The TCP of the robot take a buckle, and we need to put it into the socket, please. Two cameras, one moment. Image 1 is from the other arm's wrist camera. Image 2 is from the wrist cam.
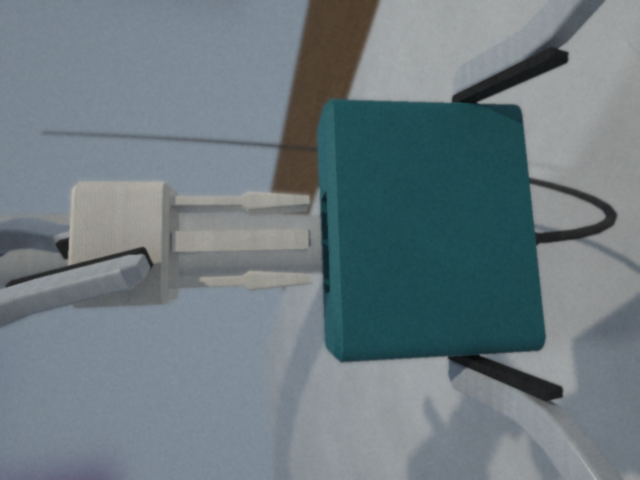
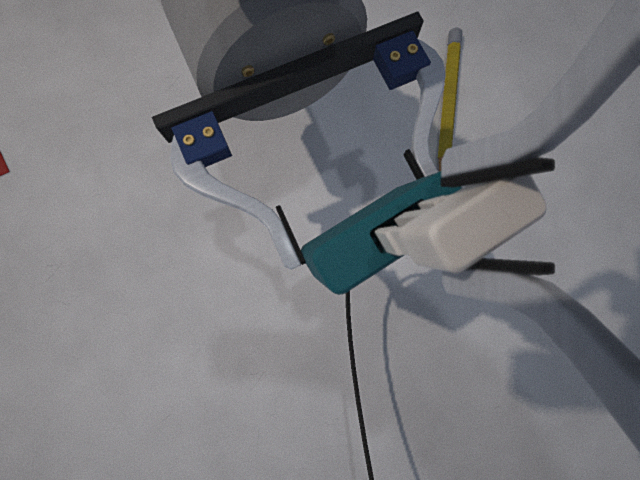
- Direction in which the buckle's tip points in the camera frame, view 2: [-0.14, -0.01, 0.99]
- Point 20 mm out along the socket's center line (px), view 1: (227, 244)
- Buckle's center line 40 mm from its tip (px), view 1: (103, 245)
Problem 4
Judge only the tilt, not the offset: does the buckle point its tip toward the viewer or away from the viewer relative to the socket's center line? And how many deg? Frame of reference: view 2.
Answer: 0 degrees
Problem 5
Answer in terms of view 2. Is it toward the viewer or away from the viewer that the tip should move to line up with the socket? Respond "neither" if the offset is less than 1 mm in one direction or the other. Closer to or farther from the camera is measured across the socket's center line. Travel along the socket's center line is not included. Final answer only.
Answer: neither
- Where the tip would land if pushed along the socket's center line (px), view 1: (325, 240)
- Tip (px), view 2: (405, 226)
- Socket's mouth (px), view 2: (402, 226)
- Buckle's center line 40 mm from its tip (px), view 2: (479, 221)
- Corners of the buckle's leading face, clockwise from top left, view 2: (374, 231), (423, 200), (435, 222), (387, 253)
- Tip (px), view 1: (309, 241)
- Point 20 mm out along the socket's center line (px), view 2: (430, 224)
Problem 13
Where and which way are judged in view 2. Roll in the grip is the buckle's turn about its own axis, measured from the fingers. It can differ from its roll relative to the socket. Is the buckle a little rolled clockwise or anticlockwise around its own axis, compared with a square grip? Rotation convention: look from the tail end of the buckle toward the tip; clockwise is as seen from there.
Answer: Anticlockwise
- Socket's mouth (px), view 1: (325, 242)
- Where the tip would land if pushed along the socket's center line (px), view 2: (401, 226)
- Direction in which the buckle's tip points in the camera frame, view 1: [0.99, -0.02, 0.13]
